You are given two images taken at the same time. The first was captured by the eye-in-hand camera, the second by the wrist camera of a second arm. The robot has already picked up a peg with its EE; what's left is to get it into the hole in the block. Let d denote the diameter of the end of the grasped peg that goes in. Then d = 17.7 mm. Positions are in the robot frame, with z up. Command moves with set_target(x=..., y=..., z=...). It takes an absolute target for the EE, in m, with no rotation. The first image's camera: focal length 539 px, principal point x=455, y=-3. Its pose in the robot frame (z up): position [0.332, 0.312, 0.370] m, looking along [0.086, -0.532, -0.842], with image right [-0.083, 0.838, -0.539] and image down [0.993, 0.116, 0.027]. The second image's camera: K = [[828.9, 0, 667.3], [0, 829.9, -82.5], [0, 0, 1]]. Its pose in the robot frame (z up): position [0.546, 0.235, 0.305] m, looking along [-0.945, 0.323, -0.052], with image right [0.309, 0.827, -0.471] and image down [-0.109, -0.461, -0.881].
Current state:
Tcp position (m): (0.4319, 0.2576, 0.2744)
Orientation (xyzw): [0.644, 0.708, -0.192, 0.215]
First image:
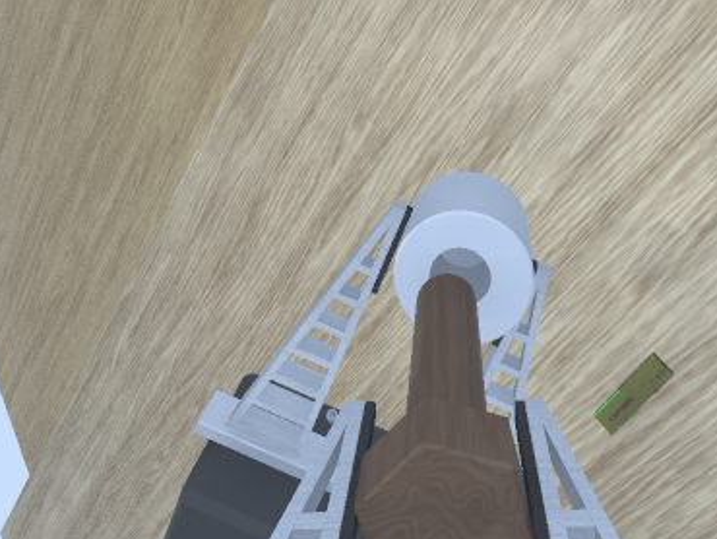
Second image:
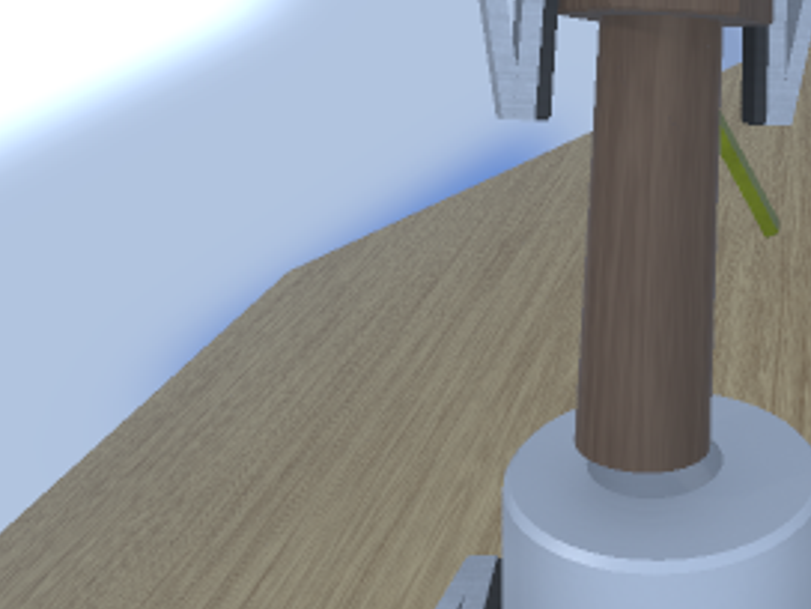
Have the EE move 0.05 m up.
set_target(x=0.4319, y=0.2576, z=0.3244)

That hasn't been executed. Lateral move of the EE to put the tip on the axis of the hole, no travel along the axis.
set_target(x=0.4266, y=0.2604, z=0.2729)

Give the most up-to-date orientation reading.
[0.644, 0.708, -0.192, 0.215]
